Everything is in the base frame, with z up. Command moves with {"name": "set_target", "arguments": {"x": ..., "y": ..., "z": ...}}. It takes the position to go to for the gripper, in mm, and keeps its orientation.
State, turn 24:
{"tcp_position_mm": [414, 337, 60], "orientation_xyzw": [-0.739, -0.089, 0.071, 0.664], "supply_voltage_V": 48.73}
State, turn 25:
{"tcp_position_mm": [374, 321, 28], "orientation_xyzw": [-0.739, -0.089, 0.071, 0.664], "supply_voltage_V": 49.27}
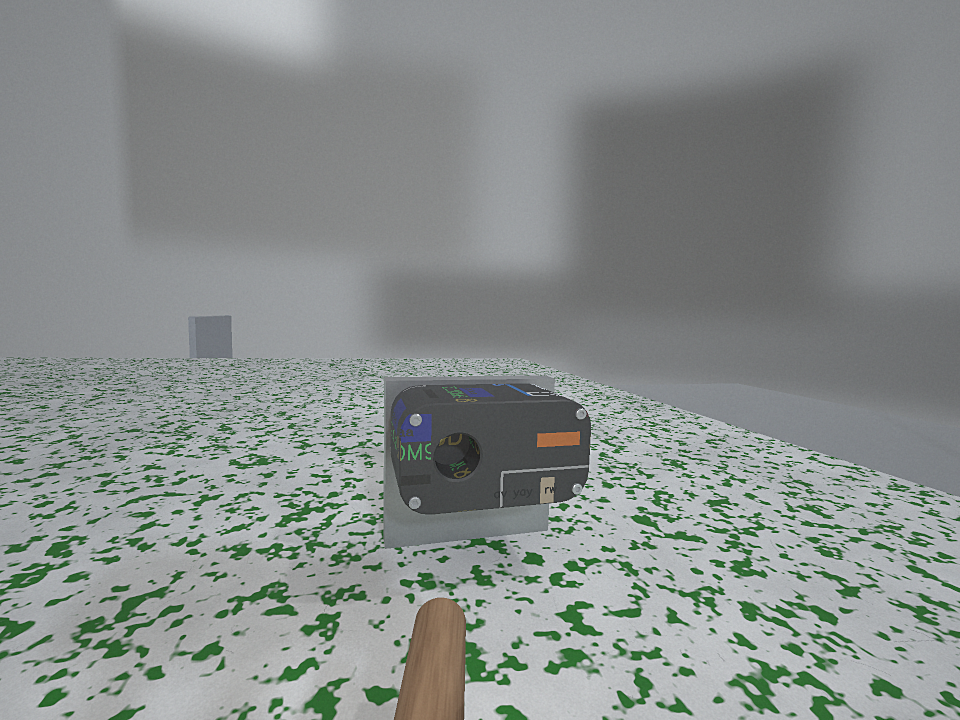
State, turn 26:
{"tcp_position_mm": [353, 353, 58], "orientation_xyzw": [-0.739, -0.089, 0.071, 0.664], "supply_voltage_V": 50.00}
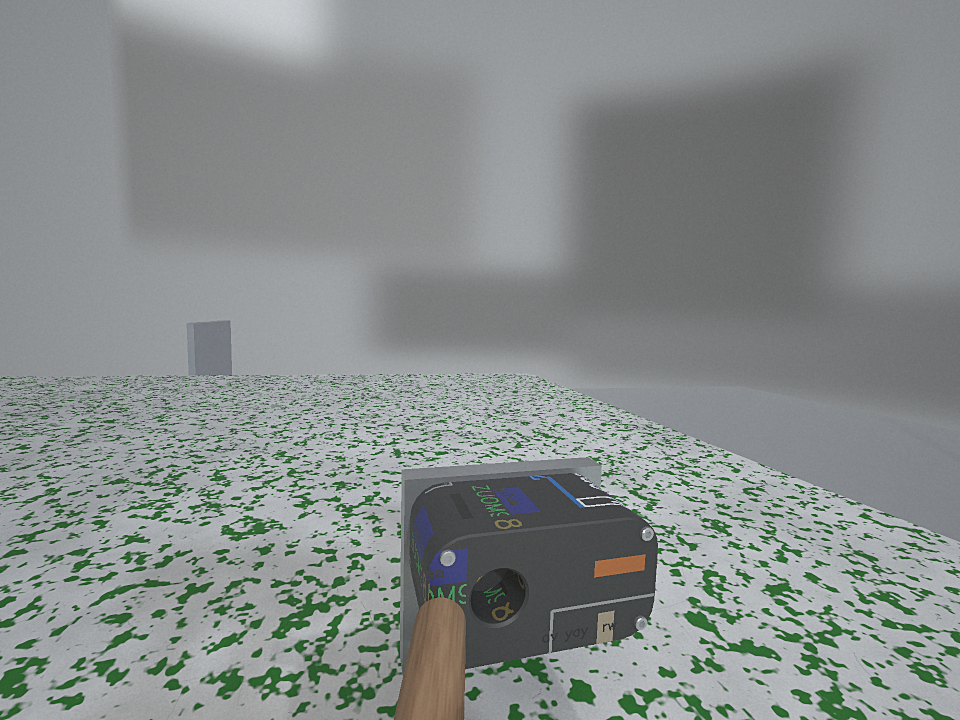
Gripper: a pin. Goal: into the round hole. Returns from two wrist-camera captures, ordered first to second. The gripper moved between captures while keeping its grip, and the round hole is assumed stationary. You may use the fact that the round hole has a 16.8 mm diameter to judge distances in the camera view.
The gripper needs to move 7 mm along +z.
{"name": "set_target", "arguments": {"x": 353, "y": 353, "z": 65}}
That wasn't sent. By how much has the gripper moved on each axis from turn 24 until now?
[-61, 16, -2]
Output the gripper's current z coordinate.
58
